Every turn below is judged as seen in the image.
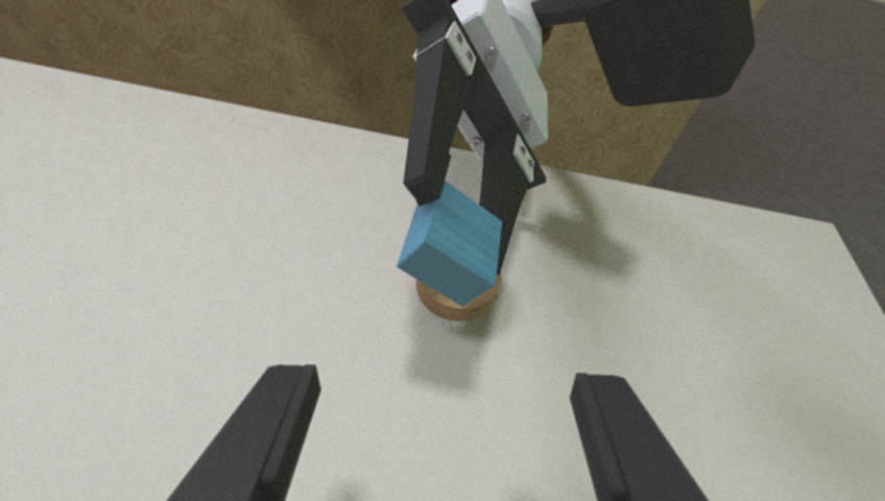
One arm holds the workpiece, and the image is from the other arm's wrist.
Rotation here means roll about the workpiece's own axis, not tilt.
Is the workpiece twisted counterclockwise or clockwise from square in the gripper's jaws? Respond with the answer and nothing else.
counterclockwise
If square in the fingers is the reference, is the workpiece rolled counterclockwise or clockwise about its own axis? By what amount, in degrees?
20° counterclockwise
